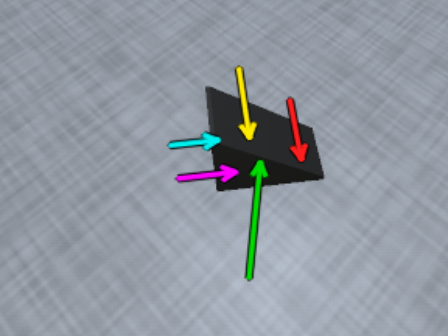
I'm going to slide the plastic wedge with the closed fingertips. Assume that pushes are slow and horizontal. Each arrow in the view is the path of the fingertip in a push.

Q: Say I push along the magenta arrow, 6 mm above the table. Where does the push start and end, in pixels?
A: From (178, 178) to (235, 172)

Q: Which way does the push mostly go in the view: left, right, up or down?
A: right

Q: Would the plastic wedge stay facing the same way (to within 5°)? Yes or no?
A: No
